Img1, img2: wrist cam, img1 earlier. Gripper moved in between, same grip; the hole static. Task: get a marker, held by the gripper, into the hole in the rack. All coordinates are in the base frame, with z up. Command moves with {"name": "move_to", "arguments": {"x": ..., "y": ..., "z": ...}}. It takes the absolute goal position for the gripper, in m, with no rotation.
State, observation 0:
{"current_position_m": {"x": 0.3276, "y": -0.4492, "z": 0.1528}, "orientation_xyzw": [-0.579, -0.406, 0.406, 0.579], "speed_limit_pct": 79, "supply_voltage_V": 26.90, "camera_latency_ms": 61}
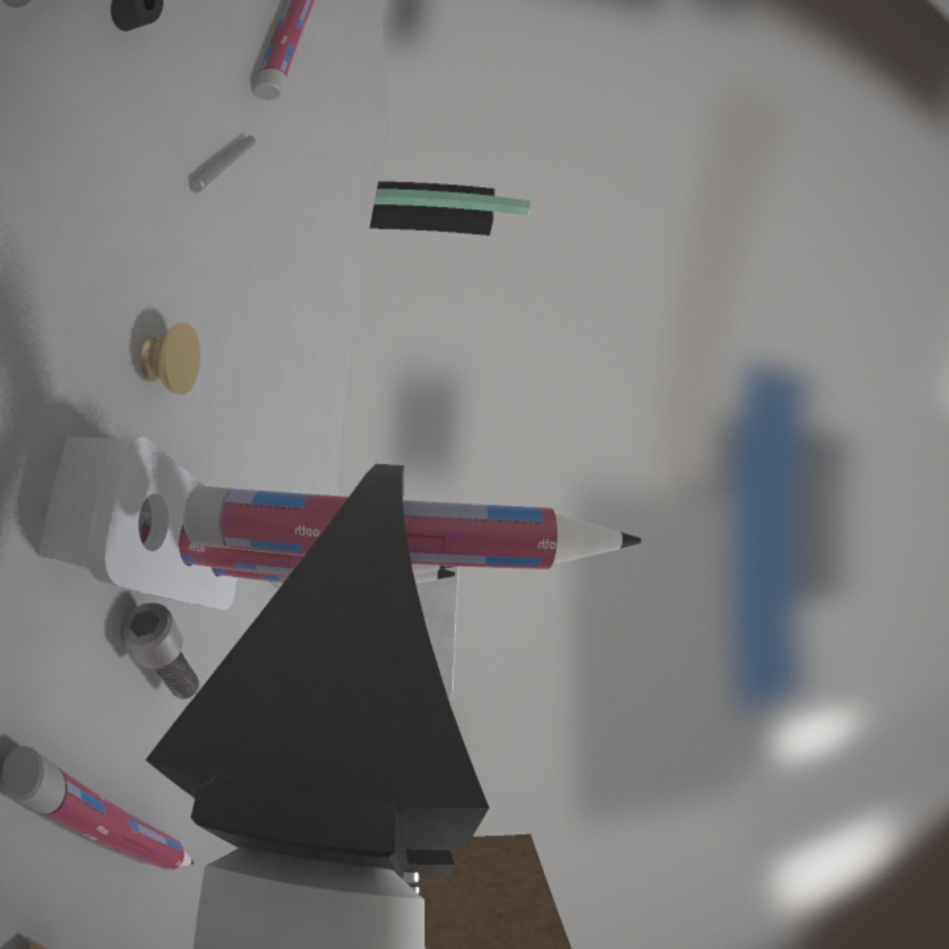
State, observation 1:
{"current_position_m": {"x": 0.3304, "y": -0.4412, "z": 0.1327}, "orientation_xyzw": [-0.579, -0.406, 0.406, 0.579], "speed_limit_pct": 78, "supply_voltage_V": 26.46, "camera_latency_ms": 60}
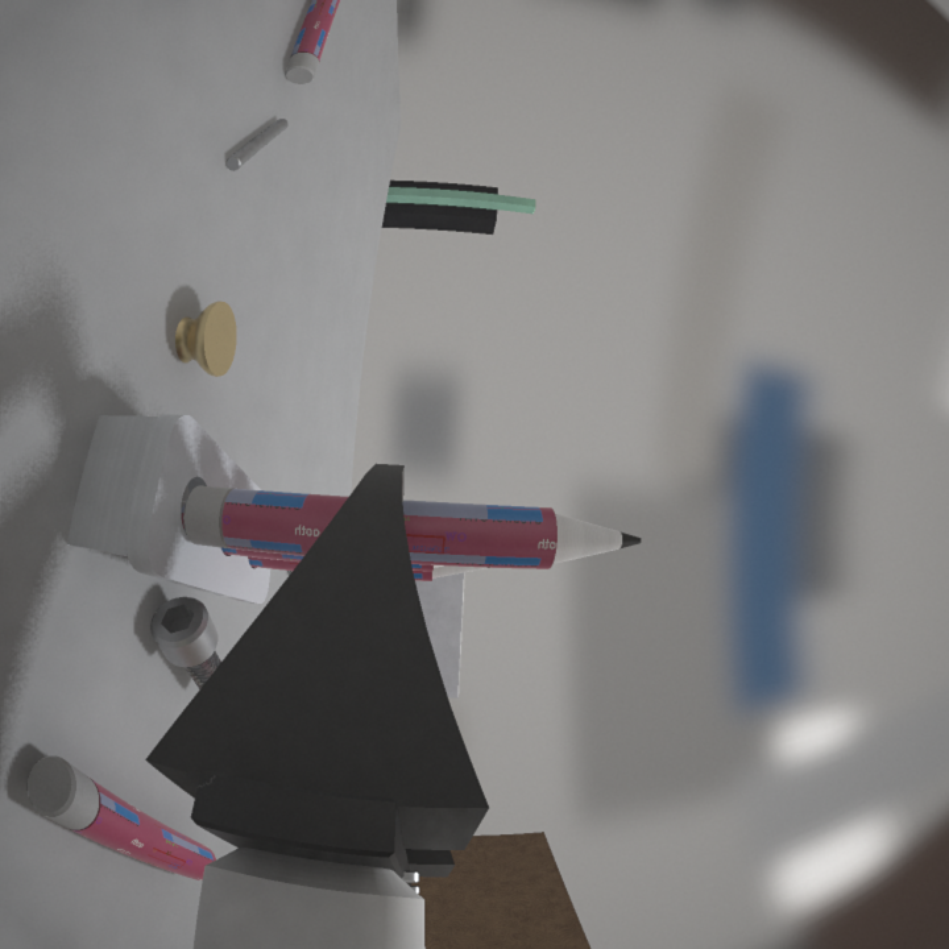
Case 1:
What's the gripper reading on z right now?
0.1327
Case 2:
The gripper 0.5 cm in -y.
{"name": "move_to", "arguments": {"x": 0.3304, "y": -0.4462, "z": 0.1327}}
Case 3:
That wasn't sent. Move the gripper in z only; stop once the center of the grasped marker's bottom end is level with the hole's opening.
{"name": "move_to", "arguments": {"x": 0.3304, "y": -0.4412, "z": 0.1317}}
